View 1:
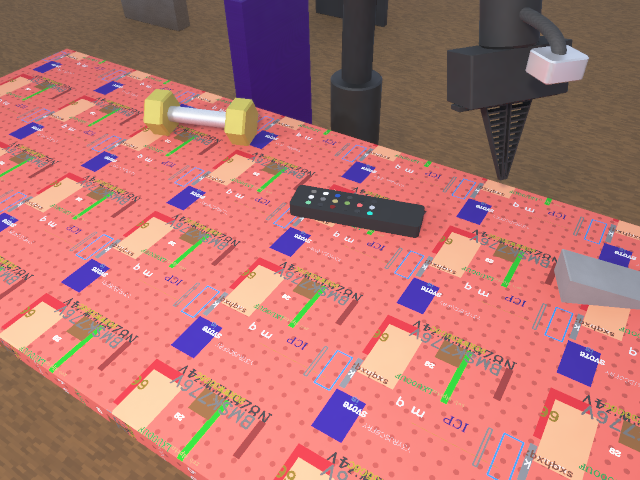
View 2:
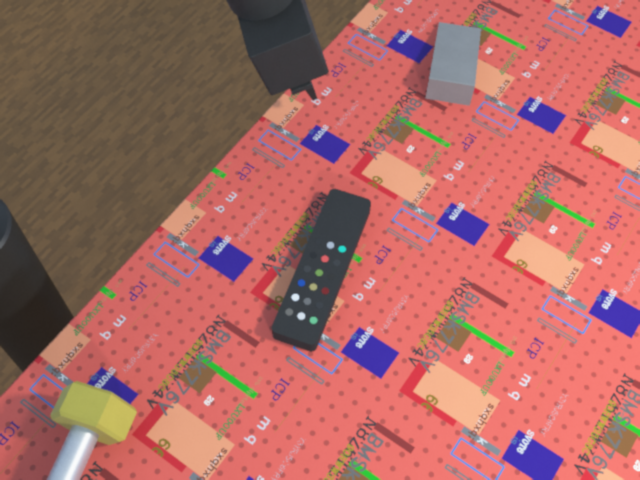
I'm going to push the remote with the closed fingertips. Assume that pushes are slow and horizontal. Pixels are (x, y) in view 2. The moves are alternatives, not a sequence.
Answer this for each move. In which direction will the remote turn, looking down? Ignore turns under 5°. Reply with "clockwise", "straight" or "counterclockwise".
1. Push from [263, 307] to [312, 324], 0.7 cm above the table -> counterclockwise
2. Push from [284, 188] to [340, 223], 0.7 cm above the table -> clockwise
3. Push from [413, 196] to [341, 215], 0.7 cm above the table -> counterclockwise
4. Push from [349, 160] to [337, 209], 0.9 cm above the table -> straight
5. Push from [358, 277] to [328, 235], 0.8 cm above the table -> counterclockwise
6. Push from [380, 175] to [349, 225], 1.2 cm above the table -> straight
